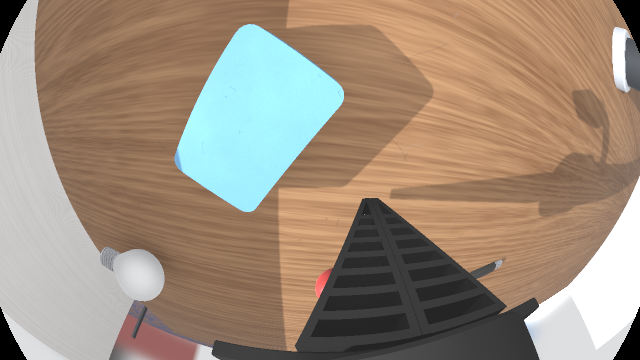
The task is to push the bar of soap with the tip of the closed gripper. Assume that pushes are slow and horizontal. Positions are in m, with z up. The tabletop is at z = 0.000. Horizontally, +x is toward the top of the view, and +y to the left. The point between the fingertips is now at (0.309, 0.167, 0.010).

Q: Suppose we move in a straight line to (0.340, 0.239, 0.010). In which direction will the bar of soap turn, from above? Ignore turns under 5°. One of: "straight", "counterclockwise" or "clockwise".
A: clockwise
